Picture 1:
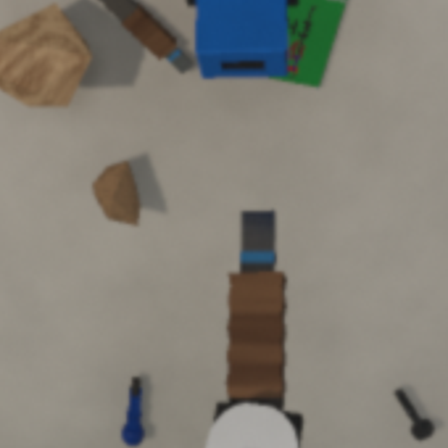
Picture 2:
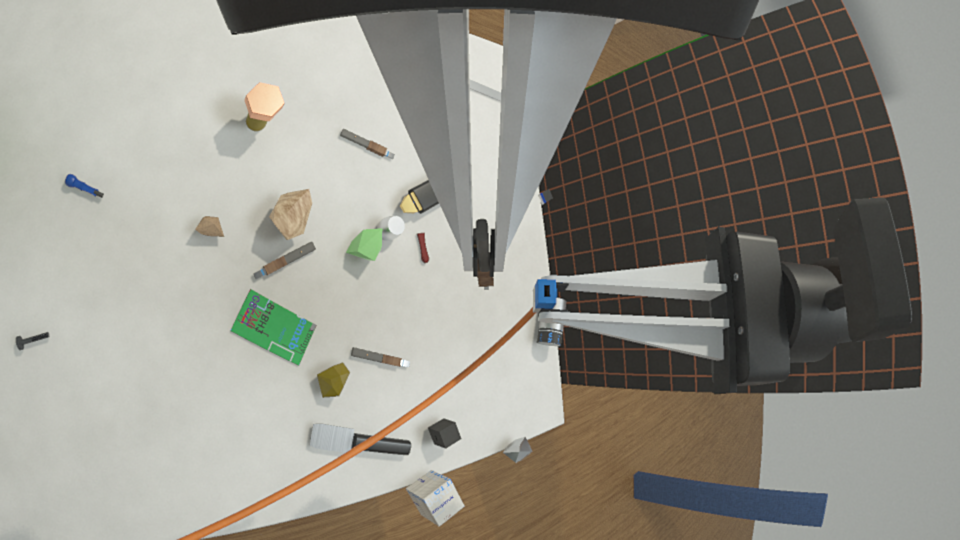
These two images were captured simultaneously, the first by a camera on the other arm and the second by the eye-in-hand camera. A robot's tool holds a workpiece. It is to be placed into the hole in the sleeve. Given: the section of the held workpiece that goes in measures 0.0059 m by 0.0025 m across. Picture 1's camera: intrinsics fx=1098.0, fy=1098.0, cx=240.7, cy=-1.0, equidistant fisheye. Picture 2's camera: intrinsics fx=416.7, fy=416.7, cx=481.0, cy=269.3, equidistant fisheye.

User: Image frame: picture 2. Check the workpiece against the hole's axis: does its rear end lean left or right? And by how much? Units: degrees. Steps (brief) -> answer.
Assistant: Leading end at x=486, y=284
50 mm back along its center line: x=483, y=246
If it were straight, that would be at x=487, y=249
The difference has a component of 4.4 px left
At about 2.53 px/mm, that's 4.4 / 2.53 = 1.7 mm
Its rear end leans asin(1.7 / 50) = 2° that way, so its leading end points right
So: left, 2 deg

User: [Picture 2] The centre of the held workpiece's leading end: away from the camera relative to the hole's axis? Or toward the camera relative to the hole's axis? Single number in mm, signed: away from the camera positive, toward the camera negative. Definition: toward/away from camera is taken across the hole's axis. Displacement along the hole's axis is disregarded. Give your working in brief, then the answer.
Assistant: Picture 2: leading end at x=486, y=284, hole at x=547, y=291
Picture 1: leading end at x=258, y=212, hole at x=243, y=65
Let g be the gap along the axis, d the offset away from picture 2's camera, and s the offset to the right in picture 2
s ≈ -31.6 mm
In picture 2 it looks -12.0 mm out along the axis: 0.3 g + 0.93 d + 0.22 s = -12.0
In picture 1 it looks 25.9 mm out along the axis: 0.92 g - 0.09 d - 0.39 s = 25.9
Solving: g = 13.8 mm, d = -9.9 mm
So: -9.9

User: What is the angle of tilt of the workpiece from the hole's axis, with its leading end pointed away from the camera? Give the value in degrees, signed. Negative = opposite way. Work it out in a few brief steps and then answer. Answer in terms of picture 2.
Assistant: If it were straight, the workpiece would be seen about 16° from end-on
It's seen about 17° from end-on
Its rear end leans 17 - 16 = 1° away from the camera, so its leading end points toward the camera
So: -1

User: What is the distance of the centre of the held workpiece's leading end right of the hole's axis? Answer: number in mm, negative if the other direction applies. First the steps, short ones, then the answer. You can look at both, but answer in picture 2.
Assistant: Leading end at x=486, y=284, hole at x=547, y=291
Gap along the axis ≈ 13.9 mm
Pushed straight in, it lands at x=486, y=291
Its miss has a component of 58.5 px left
Scale that way ≈ 1.85 px/mm
Offset = 58.5 / 1.85 = 31.6 mm
So: -31.6
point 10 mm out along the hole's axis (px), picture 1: x=243, y=126
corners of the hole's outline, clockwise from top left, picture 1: x=220, y=61, x=264, y=60, x=265, y=69, x=221, y=70
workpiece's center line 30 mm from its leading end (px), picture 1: x=256, y=381
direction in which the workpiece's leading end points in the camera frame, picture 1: [0.02, -0.91, 0.43]
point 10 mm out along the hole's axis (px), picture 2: x=549, y=286
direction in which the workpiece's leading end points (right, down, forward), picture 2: [0.03, 0.33, 0.94]
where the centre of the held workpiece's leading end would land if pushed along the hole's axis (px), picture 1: x=258, y=138

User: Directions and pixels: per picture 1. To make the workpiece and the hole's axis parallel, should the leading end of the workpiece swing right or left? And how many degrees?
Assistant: left, 1 deg
